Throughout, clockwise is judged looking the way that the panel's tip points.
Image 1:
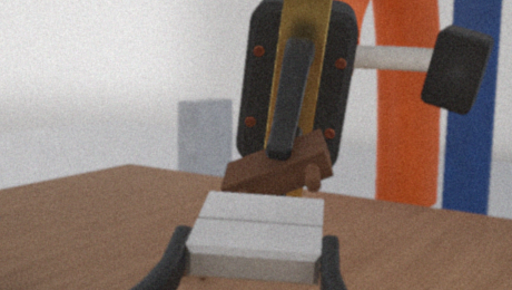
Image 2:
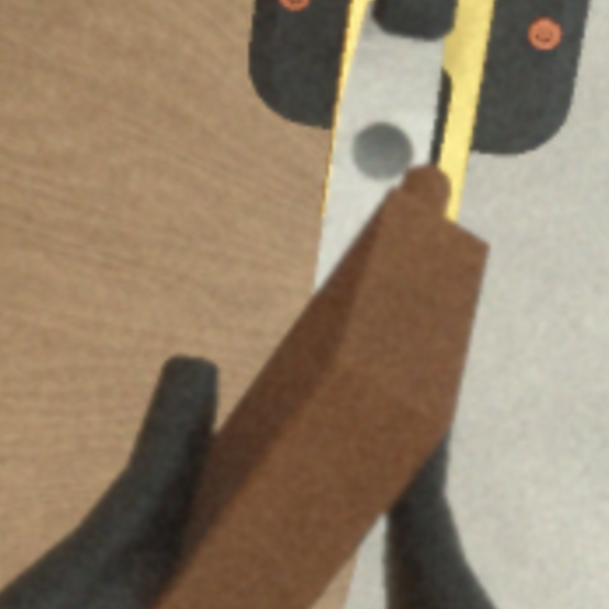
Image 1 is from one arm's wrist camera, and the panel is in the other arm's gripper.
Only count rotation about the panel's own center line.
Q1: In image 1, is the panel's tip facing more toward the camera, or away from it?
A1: toward
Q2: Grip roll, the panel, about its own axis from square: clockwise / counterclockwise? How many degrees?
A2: clockwise, 29 degrees
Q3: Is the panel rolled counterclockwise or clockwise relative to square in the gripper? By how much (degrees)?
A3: clockwise, 29 degrees
